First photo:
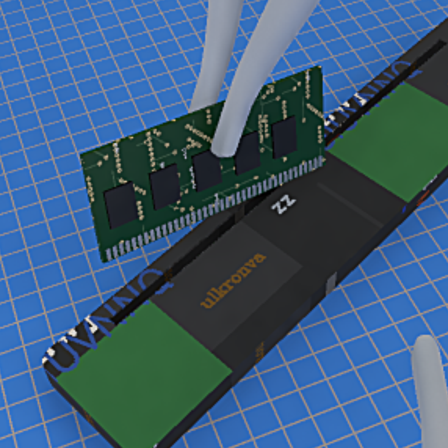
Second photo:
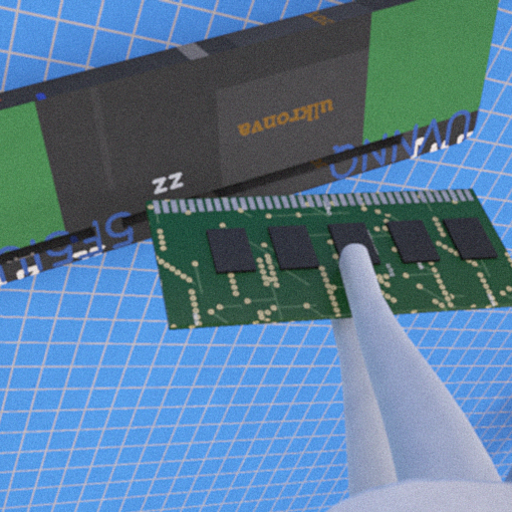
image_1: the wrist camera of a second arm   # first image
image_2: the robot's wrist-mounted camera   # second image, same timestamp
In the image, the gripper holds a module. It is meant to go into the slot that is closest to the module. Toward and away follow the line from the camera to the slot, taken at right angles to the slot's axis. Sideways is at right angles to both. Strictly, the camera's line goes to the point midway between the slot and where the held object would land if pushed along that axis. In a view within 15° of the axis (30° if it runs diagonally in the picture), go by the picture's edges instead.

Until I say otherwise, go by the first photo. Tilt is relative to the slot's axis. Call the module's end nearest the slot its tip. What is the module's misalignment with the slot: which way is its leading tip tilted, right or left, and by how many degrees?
Right, 2 degrees
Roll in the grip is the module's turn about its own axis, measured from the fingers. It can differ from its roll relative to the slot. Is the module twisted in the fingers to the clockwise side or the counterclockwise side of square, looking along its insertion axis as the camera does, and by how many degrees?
the clockwise side, 2 degrees
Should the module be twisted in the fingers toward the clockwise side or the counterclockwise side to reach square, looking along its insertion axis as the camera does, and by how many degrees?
the counterclockwise side, 2 degrees
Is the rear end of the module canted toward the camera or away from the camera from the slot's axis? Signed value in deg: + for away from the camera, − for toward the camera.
21
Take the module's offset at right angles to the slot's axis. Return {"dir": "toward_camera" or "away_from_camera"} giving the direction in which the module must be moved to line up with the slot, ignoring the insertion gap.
{"dir": "away_from_camera"}
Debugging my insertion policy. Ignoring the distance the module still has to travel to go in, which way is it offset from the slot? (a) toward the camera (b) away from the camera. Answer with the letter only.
a
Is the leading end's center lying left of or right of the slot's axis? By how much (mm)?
4.8 mm right
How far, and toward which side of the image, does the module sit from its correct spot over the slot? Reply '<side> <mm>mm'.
right 4.8mm
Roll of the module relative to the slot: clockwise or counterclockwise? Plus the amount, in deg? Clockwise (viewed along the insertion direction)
9° clockwise
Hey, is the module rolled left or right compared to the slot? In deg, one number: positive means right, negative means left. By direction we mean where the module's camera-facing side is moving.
-9
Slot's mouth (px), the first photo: [208, 240]
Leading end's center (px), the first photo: [221, 210]
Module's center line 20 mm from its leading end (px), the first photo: [214, 149]
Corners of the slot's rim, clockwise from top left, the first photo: [110, 317], [287, 168], [294, 172], [117, 324]
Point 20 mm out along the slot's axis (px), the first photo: [204, 201]
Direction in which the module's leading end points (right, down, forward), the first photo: [0.10, 0.86, 0.51]
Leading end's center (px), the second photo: [314, 195]
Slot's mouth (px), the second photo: [268, 179]
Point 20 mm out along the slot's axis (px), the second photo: [306, 217]
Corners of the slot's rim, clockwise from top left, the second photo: [123, 218], [402, 134], [401, 144], [125, 228]
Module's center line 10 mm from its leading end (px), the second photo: [326, 229]
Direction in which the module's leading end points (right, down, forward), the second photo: [-0.14, -0.80, 0.58]
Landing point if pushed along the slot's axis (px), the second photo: [269, 153]
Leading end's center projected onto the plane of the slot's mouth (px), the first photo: [224, 254]
